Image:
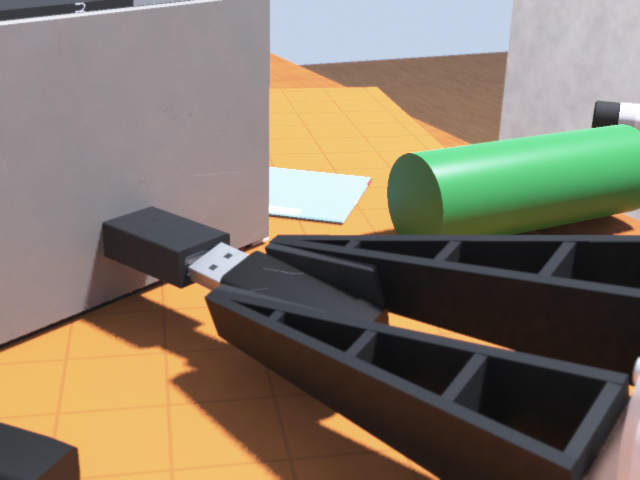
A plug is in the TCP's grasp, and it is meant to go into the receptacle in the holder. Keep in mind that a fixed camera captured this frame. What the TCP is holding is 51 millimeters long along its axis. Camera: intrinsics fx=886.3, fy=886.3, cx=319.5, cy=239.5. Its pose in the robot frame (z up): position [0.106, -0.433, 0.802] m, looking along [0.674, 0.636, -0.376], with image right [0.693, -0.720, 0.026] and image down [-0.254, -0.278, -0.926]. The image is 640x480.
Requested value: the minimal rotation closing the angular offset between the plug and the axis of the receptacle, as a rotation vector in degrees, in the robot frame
[-4, 0, 0]
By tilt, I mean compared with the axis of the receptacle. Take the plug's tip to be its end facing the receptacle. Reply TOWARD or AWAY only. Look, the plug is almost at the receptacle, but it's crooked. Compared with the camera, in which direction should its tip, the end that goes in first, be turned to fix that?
AWAY
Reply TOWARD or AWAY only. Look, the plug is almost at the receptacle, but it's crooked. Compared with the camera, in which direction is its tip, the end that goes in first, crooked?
TOWARD
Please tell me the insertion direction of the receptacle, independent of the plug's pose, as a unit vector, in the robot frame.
[-0.08, 1.00, 0.00]
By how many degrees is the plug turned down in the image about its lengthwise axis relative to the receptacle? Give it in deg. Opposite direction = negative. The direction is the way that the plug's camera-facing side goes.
+16
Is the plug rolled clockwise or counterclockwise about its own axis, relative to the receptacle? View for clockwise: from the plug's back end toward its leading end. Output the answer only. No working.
Counterclockwise
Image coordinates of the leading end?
(205, 261)
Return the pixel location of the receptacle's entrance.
(205, 260)
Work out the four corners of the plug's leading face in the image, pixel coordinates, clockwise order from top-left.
(187, 266), (221, 241), (223, 255), (190, 281)
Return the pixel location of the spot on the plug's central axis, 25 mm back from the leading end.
(280, 296)
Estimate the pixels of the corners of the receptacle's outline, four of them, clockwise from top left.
(186, 259), (222, 245), (222, 262), (187, 276)
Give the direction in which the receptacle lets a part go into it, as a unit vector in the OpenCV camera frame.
[-0.77, -0.26, 0.58]
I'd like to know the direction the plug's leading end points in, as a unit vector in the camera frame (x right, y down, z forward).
[-0.77, -0.32, 0.55]
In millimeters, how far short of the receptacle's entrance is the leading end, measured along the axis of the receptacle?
0.4 mm
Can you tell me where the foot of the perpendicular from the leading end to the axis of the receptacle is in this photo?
(206, 260)
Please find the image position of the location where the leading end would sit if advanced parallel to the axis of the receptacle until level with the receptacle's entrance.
(204, 260)
